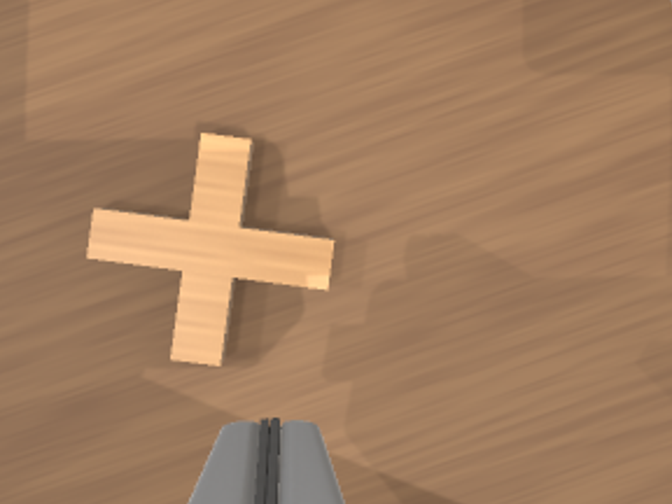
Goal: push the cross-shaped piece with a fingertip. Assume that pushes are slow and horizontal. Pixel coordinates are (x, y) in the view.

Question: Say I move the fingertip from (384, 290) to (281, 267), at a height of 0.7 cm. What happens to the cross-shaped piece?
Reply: It slides along with almost no turn.
